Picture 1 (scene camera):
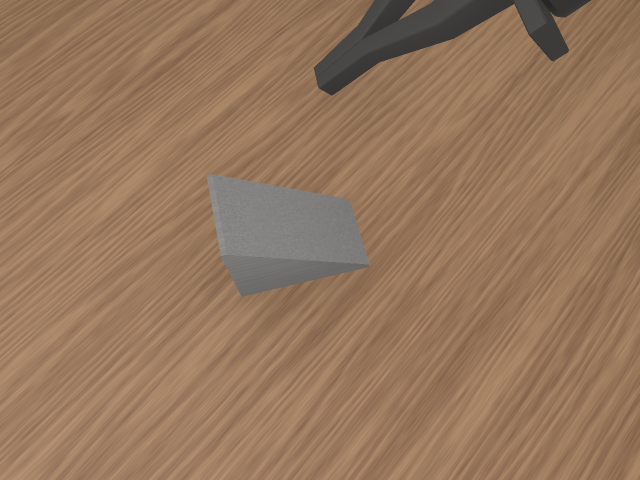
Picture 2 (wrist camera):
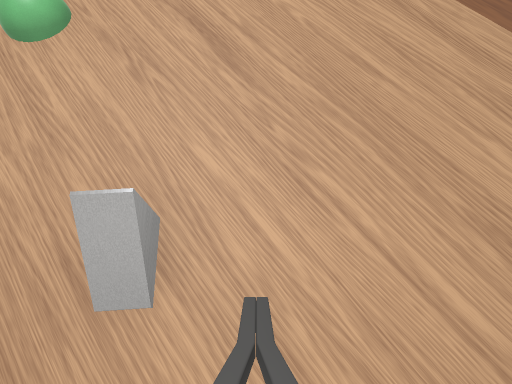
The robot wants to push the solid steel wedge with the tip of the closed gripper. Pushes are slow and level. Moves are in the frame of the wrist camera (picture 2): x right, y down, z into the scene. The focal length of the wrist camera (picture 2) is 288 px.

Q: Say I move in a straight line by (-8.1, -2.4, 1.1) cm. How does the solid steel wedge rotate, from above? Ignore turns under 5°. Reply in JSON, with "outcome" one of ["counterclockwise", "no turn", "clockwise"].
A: {"outcome": "clockwise"}

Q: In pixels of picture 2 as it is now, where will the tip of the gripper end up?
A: (113, 253)
